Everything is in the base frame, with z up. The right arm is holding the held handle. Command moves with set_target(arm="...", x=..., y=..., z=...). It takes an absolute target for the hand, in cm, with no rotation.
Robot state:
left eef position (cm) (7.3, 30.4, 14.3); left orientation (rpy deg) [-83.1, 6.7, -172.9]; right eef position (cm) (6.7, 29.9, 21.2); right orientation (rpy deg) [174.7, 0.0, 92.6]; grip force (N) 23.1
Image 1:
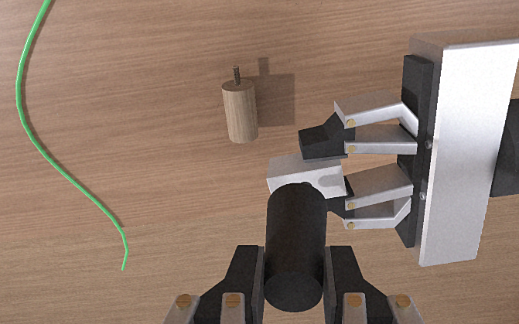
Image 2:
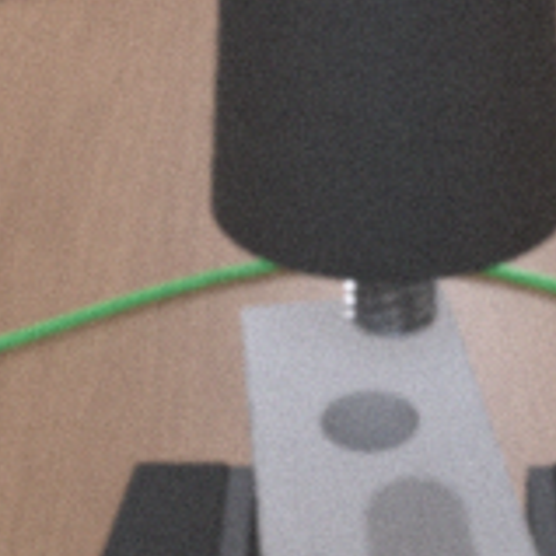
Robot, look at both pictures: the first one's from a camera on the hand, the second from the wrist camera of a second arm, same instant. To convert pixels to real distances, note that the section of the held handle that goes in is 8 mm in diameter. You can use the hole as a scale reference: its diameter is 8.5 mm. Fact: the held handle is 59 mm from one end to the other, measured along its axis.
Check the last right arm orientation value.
[174.7, 0.0, 92.6]
